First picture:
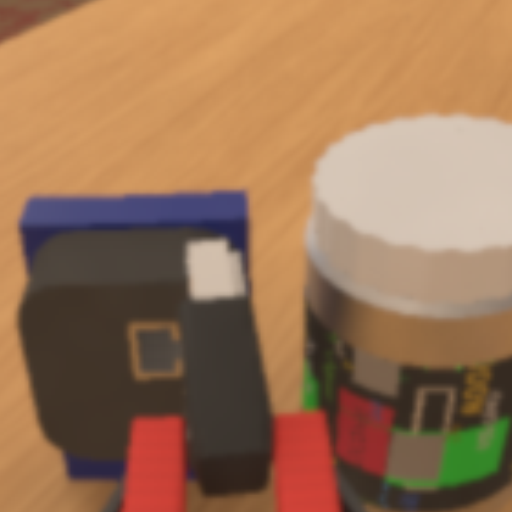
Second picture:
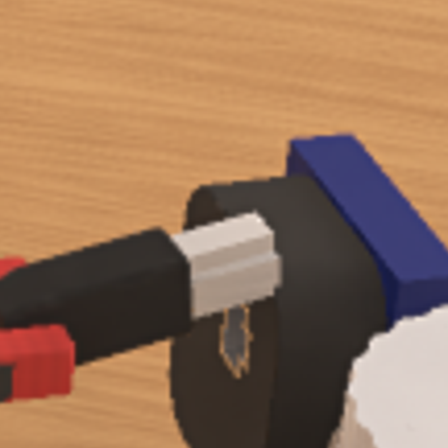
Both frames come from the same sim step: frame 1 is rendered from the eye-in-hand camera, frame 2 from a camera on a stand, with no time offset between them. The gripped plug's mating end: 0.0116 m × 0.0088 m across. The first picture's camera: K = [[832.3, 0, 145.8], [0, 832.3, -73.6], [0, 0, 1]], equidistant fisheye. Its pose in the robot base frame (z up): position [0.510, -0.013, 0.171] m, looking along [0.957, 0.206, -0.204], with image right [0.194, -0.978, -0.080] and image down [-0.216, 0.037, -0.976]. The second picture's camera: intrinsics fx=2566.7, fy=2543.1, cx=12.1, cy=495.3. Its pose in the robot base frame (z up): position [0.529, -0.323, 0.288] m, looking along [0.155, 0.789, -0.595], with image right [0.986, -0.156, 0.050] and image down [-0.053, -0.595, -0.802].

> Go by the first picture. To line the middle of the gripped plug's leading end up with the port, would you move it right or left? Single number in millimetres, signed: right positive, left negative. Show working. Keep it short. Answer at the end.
Tip at (207, 264), port at (155, 351)
Gap along the axis ≈ 1.2 mm
Pushed straight in, it lands at (207, 260)
Its miss has a component of 47.5 px right
Scale that way ≈ 5.43 px/mm
Offset = 47.5 / 5.43 = 8.7 mm
=> -8.7

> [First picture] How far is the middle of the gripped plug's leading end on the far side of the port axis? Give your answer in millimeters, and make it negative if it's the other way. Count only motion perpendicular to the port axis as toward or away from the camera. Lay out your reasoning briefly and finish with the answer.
The first picture: tip at (207, 264), port at (155, 351)
The second picture: tip at (265, 253), port at (234, 330)
Let g be the gap along the axis, d the offset away from the first picture's camera, and s the offset to the right in the first picture
s ≈ 8.8 mm
In the first picture it looks -16.3 mm out along the axis: 0.66 g + 0.75 d - 0.03 s = -16.3
In the second picture it looks -6.2 mm out along the axis: 0.94 g + 0.22 d - 0.27 s = -6.2
Solving: g = 1.2 mm, d = -22.4 mm
=> -22.4

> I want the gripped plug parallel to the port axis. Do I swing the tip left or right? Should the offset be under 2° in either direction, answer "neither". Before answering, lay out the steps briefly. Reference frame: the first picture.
Tip at (207, 264)
30 mm back along its center line: (224, 395)
If it were straight, that would be at (207, 377)
The difference has a component of 18.8 px right
At about 6.75 px/mm, that's 18.8 / 6.75 = 2.8 mm
Its rear end leans asin(2.8 / 30) = 5° that way, so its tip points left
=> right

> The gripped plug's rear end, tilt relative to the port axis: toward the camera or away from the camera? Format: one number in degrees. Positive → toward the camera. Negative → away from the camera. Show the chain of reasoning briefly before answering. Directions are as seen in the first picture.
If it were straight, the gripped plug would be seen about 35° from end-on
It's seen about 43° from end-on
Its rear end leans 43 - 35 = 8° away from the camera, so its tip points toward the camera
=> -8
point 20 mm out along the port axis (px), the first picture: (149, 423)
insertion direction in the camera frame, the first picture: [0.06, -0.21, 0.98]
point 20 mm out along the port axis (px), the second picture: (118, 344)
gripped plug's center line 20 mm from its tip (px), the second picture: (147, 287)
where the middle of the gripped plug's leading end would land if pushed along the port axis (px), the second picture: (272, 252)
